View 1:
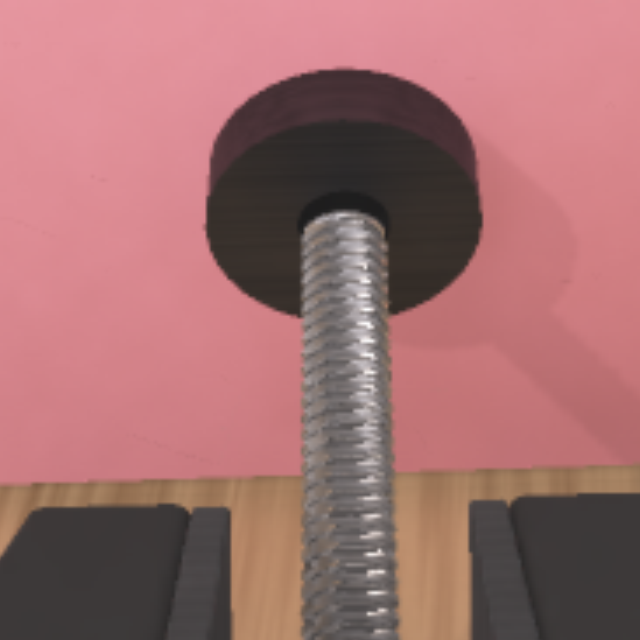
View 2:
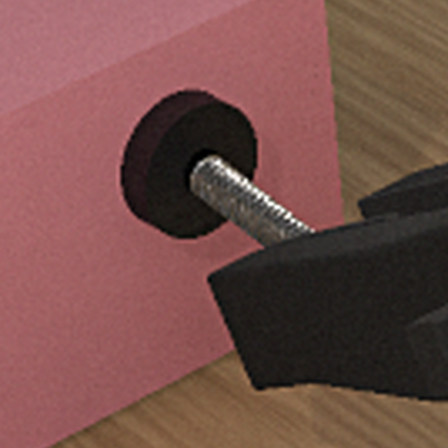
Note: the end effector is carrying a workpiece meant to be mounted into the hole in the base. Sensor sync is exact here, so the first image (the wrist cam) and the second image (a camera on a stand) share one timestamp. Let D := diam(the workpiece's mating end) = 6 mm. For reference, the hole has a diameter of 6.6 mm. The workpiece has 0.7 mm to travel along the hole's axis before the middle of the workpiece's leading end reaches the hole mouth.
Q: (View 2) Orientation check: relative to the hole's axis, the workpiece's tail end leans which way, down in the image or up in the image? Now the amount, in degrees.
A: 8° down

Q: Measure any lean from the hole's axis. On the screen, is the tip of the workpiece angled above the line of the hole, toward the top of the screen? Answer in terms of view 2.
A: Yes

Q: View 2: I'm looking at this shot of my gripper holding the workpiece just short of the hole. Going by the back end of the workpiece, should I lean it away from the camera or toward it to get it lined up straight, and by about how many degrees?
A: Toward the camera, 8°

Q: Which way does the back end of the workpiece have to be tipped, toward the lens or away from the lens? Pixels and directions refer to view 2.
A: Toward the lens

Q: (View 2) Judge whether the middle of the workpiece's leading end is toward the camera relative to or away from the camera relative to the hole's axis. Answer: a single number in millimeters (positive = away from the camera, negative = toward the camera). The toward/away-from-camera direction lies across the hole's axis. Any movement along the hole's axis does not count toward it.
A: 0

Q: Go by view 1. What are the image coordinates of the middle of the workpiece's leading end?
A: (344, 233)

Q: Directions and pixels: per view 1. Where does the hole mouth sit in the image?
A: (344, 225)

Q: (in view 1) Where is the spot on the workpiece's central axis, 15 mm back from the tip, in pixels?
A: (347, 435)

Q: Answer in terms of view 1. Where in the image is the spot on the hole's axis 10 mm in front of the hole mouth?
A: (345, 336)

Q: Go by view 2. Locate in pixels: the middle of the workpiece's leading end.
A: (205, 173)

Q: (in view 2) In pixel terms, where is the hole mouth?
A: (202, 171)

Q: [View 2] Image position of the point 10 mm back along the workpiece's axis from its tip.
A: (253, 211)

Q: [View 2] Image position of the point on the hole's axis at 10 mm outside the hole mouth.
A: (249, 197)

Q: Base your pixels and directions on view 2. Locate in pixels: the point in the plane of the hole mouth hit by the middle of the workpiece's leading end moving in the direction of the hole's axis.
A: (202, 171)

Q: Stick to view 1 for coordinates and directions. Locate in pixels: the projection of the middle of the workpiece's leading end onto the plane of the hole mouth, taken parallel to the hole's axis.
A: (344, 226)
